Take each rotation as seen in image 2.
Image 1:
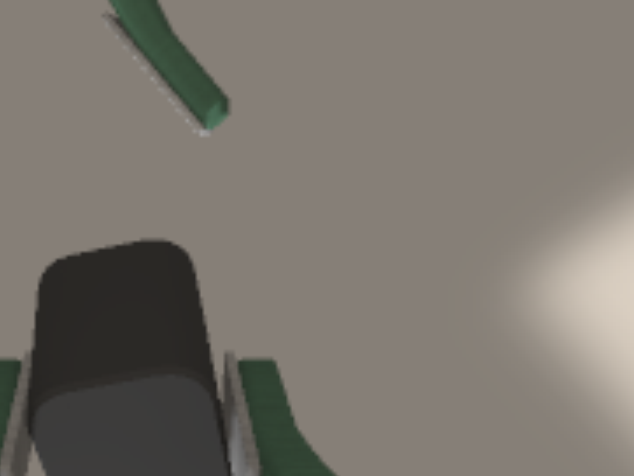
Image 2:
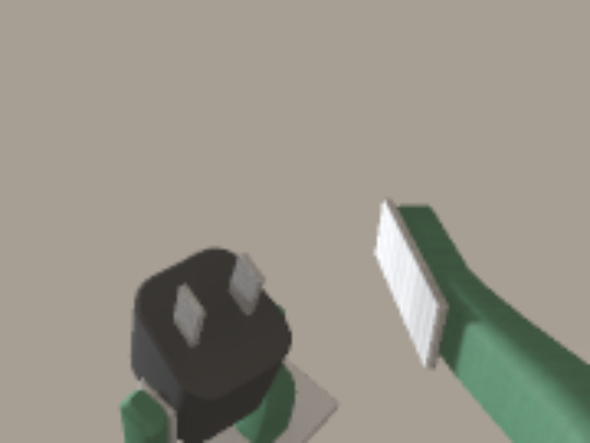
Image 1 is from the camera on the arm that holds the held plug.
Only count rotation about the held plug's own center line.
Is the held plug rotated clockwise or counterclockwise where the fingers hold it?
clockwise
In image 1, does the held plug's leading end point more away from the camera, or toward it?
away
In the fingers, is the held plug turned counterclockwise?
no
